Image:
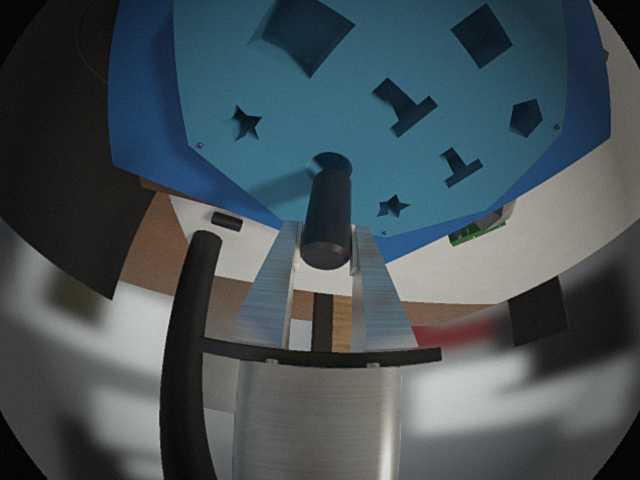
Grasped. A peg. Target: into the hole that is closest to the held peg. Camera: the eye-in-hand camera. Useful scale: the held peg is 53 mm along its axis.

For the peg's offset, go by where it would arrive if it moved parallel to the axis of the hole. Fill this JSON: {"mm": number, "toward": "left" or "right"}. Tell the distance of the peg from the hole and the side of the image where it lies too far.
{"mm": 2.2, "toward": "right"}

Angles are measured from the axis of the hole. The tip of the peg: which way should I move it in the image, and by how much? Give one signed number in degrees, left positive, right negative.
3°

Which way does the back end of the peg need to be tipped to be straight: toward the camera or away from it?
The back end needs to be tipped away from the camera.

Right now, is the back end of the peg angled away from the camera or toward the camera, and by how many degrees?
Toward the camera, 4 degrees

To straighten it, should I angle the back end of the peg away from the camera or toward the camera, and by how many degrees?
Away from the camera, 4 degrees

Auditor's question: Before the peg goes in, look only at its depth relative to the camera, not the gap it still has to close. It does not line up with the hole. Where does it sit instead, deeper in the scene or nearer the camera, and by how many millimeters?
Deeper in the scene, 3.2 mm

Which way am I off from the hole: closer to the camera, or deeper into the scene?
Deeper into the scene.
